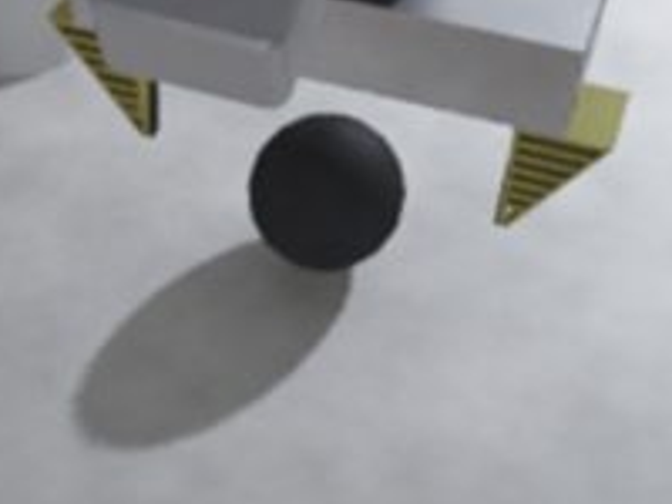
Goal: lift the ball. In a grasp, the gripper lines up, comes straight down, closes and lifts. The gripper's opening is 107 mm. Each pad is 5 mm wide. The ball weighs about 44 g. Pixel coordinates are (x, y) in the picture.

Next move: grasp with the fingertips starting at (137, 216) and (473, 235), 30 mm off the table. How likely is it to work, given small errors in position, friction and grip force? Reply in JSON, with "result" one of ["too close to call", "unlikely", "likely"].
{"result": "unlikely"}
